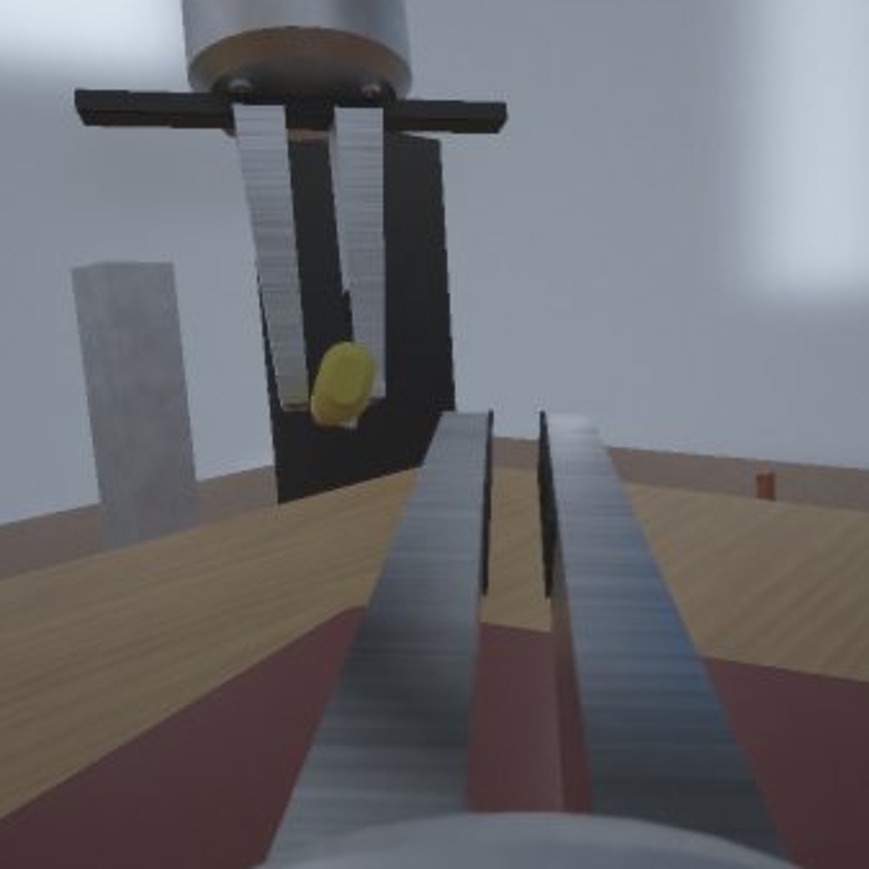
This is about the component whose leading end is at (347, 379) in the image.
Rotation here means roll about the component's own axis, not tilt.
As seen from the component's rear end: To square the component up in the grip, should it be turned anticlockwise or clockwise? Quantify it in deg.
Clockwise, 19°
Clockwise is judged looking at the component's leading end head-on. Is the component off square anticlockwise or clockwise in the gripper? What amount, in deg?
Clockwise, 19°
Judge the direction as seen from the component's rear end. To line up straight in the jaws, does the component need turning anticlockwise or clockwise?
Clockwise
